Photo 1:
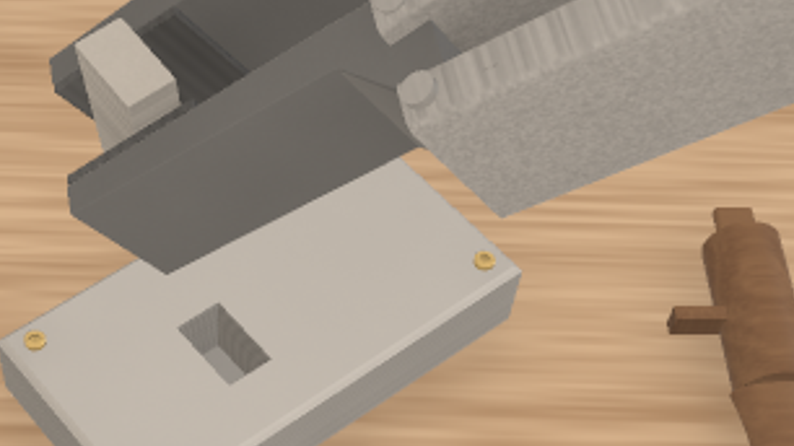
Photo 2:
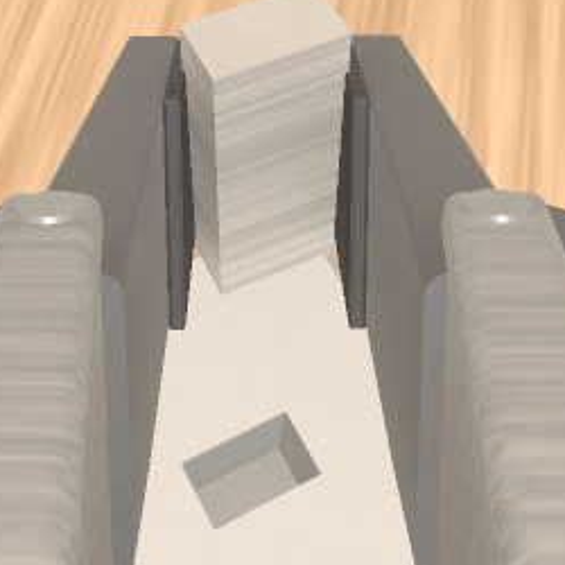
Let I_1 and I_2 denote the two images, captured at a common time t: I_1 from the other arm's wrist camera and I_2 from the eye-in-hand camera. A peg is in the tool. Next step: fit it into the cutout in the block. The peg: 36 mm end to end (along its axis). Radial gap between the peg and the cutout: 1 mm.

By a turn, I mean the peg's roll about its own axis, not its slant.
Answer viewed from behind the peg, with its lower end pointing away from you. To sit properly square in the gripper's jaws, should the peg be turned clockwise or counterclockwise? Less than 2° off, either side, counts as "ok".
Clockwise
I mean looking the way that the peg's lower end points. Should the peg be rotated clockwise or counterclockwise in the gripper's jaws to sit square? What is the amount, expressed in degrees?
25.0° clockwise
